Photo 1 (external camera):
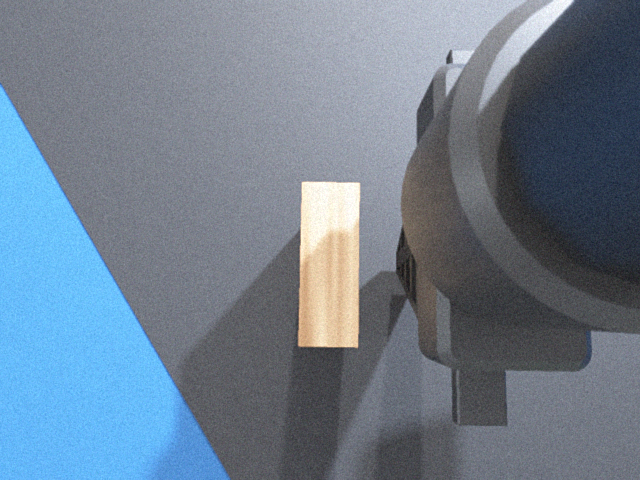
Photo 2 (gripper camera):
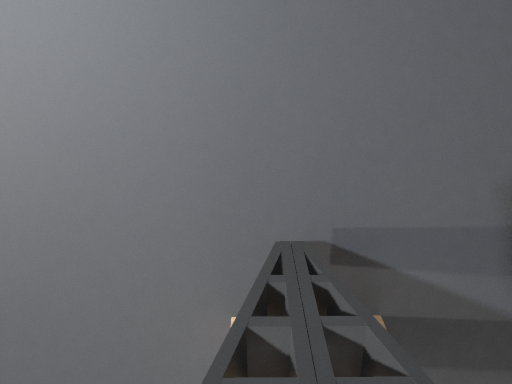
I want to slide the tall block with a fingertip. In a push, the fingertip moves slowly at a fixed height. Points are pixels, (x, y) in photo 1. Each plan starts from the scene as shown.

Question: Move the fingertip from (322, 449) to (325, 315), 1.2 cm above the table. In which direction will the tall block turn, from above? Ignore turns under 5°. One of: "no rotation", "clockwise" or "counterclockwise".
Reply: no rotation

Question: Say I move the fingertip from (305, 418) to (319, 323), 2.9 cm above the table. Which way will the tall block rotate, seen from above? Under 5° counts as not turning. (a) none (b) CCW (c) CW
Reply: a

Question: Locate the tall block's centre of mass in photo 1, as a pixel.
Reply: (327, 271)

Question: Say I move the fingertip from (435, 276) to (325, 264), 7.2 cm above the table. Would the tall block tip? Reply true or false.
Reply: true

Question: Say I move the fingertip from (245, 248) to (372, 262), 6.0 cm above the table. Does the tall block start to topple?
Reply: Yes
